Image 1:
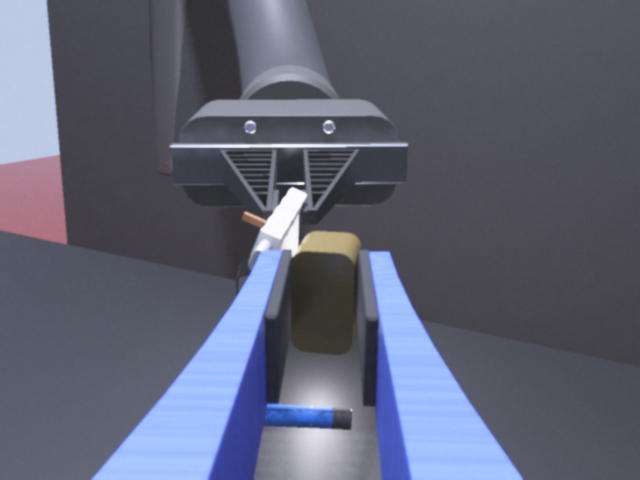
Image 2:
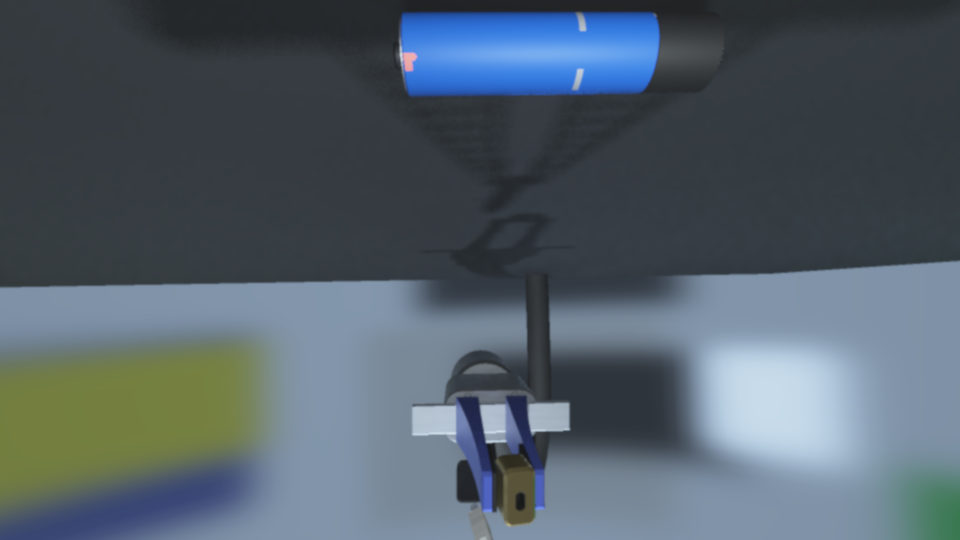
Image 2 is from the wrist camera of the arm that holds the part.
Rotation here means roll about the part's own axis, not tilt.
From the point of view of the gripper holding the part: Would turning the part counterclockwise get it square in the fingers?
no

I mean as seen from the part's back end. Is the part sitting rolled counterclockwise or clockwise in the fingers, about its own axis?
counterclockwise

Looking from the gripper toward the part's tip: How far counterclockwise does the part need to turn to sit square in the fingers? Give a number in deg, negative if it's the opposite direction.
-22

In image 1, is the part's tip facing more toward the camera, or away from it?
toward
